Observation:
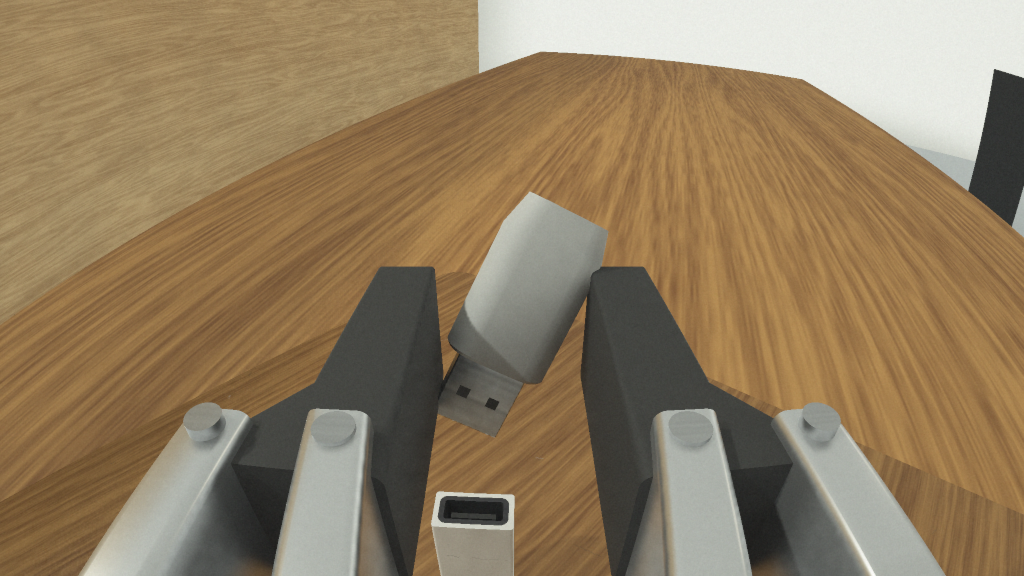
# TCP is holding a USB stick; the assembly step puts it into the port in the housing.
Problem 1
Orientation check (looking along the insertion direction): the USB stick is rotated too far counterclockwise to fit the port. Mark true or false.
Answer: True

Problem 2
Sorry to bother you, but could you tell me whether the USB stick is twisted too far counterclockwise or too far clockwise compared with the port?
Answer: Counterclockwise

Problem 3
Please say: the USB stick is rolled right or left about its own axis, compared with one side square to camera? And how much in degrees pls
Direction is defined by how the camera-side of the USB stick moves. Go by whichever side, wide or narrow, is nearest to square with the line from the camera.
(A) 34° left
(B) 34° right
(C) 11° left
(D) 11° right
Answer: D

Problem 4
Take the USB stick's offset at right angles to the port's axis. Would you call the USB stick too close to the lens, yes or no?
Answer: Yes

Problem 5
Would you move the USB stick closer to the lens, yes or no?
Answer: No

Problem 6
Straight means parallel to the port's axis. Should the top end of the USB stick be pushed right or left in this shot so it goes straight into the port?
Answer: Left.

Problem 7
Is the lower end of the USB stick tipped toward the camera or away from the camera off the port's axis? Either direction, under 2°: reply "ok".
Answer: toward

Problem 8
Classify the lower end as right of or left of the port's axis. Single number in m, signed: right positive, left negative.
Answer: -0.0005
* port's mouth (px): (473, 510)
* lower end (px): (463, 419)
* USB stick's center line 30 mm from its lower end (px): (542, 265)
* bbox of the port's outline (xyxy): [442, 499, 503, 521]
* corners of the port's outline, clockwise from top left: (445, 499), (503, 502), (502, 521), (442, 518)
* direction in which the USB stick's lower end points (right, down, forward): [-0.44, 0.88, 0.16]
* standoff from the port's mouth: 0.0299 m
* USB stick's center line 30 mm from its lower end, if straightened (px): (453, 265)
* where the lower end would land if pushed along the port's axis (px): (472, 521)
